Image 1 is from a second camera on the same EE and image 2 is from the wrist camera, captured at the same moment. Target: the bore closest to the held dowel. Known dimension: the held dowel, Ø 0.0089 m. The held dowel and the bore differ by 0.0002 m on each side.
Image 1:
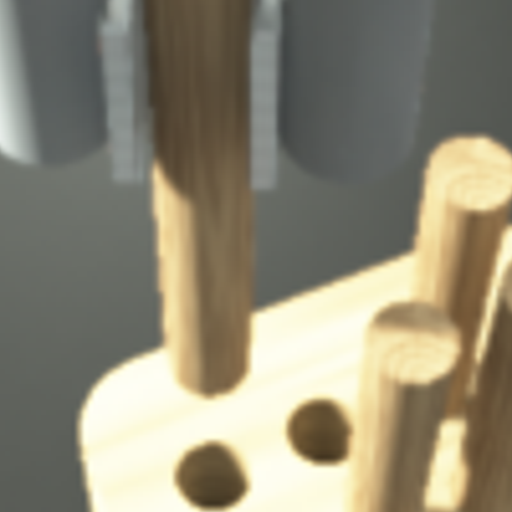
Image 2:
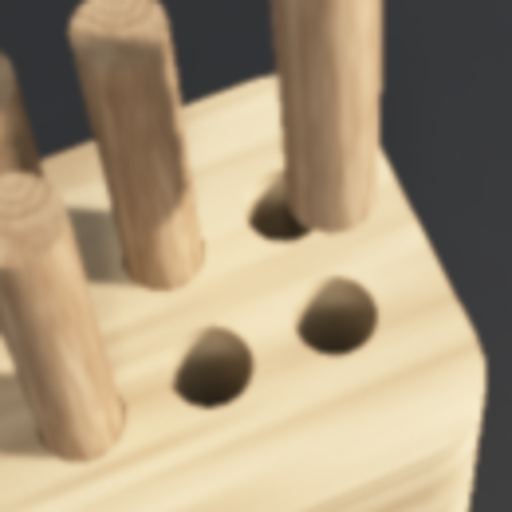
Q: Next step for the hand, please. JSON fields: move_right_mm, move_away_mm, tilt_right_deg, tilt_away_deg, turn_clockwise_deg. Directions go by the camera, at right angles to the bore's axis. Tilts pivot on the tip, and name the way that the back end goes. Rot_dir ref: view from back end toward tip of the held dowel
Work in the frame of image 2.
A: {"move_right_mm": 0.0, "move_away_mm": -0.1, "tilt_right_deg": 0, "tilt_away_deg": 0, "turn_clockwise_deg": 0}
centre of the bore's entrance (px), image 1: [213, 476]
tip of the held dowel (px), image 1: [209, 360]
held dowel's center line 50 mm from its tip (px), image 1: [201, 57]
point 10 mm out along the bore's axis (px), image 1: [212, 438]
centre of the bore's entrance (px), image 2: [335, 315]
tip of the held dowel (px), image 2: [331, 191]
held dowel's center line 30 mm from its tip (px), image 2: [326, 21]
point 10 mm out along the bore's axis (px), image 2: [334, 275]
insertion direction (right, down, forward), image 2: [0.01, 0.59, 0.81]
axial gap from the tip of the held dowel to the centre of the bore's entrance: 0.0283 m
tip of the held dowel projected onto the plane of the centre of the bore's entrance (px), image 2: [335, 314]
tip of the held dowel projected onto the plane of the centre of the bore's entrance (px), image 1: [213, 477]
